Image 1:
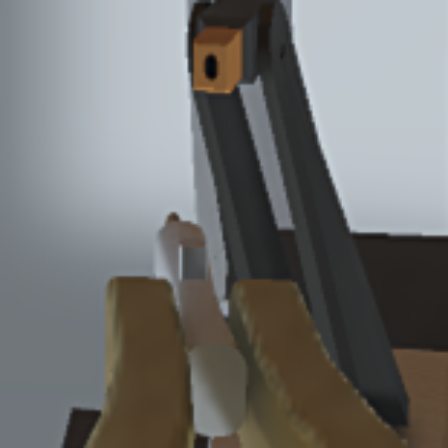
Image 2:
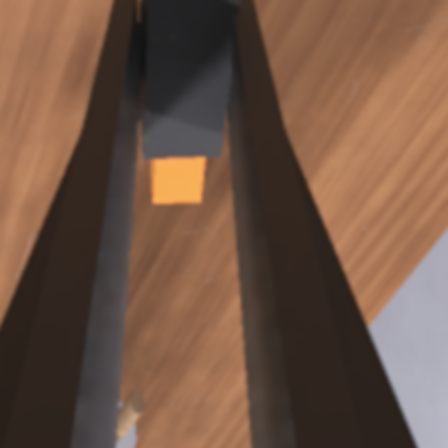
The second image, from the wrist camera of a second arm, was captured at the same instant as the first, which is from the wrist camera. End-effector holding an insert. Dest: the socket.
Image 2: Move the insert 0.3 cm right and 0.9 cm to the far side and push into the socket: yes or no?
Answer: No. Tilt the insert's rear end 17 degrees right and 2 degrees to the far side, pivoting on its leading end. Then make that move, and slide it straight in.
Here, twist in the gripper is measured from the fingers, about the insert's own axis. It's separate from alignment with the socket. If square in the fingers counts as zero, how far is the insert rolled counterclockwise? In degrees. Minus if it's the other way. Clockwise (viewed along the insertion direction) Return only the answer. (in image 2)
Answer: 2
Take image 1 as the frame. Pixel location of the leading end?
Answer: [173, 227]
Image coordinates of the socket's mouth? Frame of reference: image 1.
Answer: [211, 67]
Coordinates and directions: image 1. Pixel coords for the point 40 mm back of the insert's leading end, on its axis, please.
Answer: [212, 380]
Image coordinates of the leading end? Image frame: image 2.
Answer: [137, 401]
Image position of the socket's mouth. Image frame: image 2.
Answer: [174, 177]
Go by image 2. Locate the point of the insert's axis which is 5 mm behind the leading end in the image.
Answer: [126, 415]
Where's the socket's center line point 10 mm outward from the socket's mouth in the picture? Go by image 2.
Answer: [171, 221]
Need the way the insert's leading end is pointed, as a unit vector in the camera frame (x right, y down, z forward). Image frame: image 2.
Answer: [0.34, -0.61, -0.71]
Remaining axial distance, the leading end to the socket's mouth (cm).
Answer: 4.6 cm
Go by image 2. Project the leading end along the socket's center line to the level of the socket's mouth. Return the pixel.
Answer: [144, 240]
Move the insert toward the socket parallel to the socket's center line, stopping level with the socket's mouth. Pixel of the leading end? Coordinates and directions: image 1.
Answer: [238, 125]
